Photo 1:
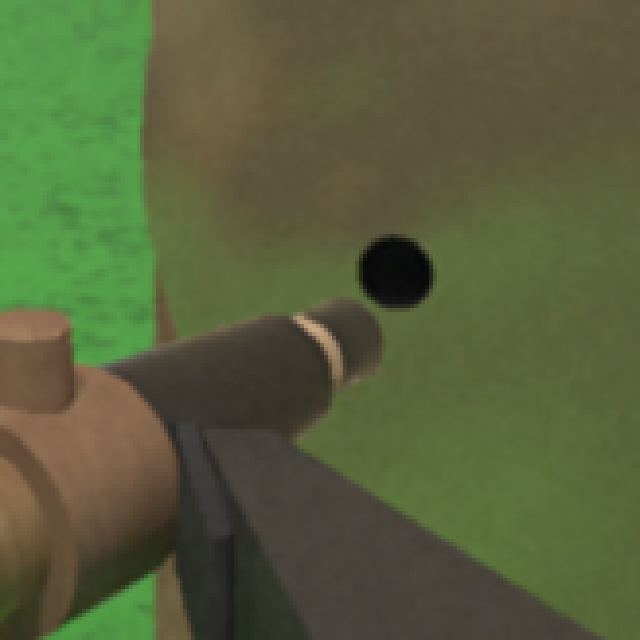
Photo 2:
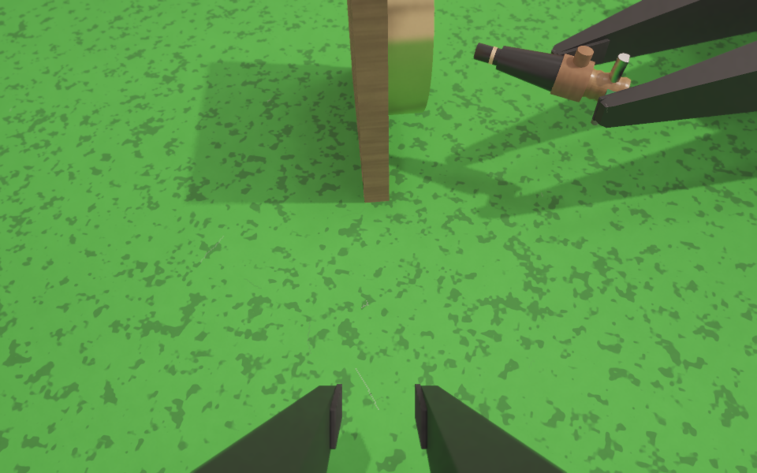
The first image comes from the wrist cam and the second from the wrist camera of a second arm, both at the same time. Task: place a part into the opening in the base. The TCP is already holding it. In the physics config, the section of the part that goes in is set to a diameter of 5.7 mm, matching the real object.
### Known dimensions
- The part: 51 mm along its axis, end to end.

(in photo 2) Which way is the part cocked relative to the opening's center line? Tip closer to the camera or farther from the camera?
farther
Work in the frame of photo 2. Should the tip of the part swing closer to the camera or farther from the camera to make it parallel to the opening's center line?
closer
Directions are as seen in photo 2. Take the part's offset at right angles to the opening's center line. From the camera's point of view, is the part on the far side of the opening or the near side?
The near side
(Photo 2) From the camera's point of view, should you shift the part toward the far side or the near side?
The far side
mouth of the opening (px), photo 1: (395, 273)
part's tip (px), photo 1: (350, 336)
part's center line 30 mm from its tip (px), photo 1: (76, 481)
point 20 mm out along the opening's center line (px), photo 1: (373, 344)
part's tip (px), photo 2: (476, 50)
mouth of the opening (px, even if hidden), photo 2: (422, 51)
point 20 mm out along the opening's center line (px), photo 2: (480, 47)
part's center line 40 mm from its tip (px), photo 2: (592, 84)
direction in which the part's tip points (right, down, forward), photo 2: [-0.92, -0.34, 0.18]
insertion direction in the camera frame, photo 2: [-1.00, 0.08, -0.04]
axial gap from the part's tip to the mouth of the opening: 18.3 mm
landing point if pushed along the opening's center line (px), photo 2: (423, 54)
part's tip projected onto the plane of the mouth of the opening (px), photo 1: (373, 272)
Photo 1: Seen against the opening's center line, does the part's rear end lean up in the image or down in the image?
down
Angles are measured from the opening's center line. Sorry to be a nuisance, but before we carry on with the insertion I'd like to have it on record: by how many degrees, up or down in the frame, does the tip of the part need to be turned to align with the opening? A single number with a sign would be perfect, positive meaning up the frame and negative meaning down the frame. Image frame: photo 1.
-4.6°
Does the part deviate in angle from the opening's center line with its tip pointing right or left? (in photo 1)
right
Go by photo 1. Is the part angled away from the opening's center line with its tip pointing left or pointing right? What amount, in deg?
right, 27.2°
